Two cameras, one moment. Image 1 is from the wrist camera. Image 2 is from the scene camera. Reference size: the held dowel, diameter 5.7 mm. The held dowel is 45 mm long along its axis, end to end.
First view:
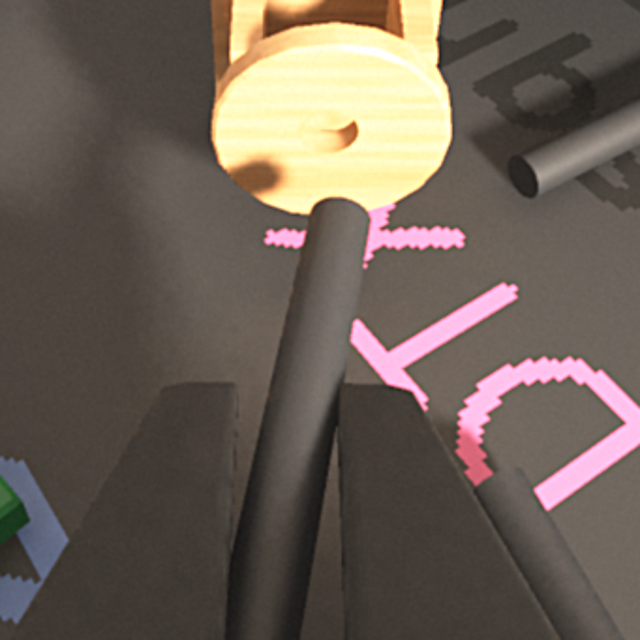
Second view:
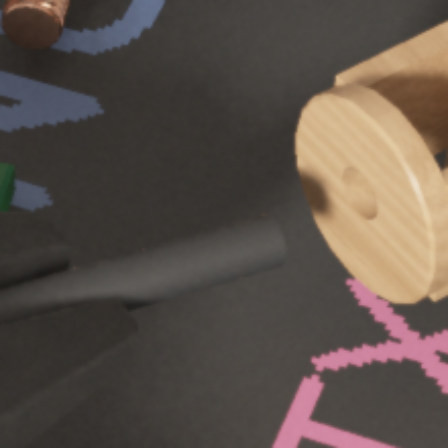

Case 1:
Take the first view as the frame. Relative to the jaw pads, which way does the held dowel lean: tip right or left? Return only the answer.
right

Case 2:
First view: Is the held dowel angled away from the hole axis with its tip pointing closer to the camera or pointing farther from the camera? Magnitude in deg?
4° farther

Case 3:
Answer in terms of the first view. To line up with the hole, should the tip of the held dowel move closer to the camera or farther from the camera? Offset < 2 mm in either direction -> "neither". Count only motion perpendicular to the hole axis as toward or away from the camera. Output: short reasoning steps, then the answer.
The first view: tip at (340, 218), hole at (328, 132)
The second view: tip at (273, 240), hole at (360, 193)
Let g be the gap along the axis, d the offset away from the first view's camera, and s the offset to the right in the first view
s ≈ 0.9 mm
In the first view it looks 7.9 mm out along the axis: 0.71 g + 0.7 d = 7.9
In the second view it looks 0.3 mm across the axis (down is positive): 0.61 d + 0.79 s = 0.3
Solving: g = 11.8 mm, d = -0.7 mm
Answer: neither

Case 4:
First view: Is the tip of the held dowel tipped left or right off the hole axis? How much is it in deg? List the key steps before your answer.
Tip at (340, 218)
30 mm back along its center line: (280, 516)
If it were straight, that would be at (350, 535)
The difference has a component of 69.0 px left
At about 13.86 px/mm, that's 69.0 / 13.86 = 5.0 mm
Its tail end leans asin(5.0 / 30) = 10° that way, so its tip points right
Answer: 10° right
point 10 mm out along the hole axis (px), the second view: (282, 232)
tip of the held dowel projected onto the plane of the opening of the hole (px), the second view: (365, 193)
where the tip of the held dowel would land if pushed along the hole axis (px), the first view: (337, 126)

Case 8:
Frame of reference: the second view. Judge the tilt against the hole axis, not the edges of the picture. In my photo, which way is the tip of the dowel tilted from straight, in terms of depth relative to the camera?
Toward the camera

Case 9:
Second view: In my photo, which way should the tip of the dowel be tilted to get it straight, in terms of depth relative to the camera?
Away from the camera
